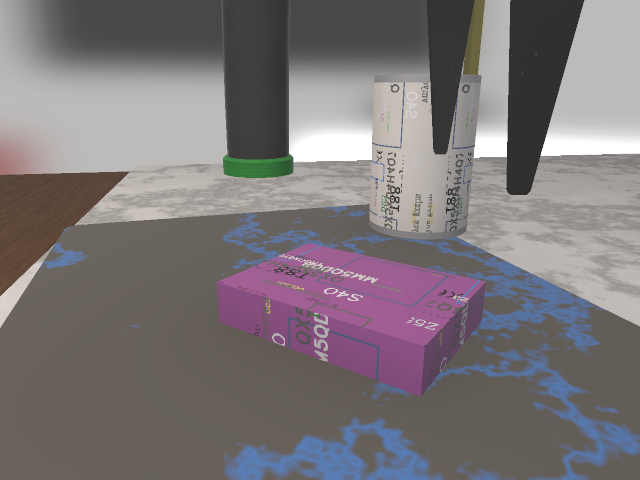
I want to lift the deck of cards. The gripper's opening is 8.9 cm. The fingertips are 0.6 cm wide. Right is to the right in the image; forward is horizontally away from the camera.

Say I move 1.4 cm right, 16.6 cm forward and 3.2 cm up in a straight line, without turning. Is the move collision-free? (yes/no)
no
